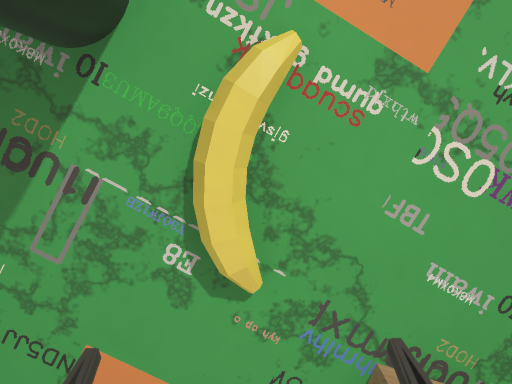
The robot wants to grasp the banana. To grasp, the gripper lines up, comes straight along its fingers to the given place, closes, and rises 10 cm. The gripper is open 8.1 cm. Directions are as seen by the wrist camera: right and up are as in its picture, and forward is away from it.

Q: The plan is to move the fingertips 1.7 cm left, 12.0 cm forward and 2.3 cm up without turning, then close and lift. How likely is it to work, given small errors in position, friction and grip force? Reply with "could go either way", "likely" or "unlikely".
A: likely

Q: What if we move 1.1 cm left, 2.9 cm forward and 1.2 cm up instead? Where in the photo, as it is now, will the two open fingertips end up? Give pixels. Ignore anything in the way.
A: (100, 284) and (328, 278)

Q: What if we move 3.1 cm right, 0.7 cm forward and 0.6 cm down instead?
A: (214, 363) and (482, 354)
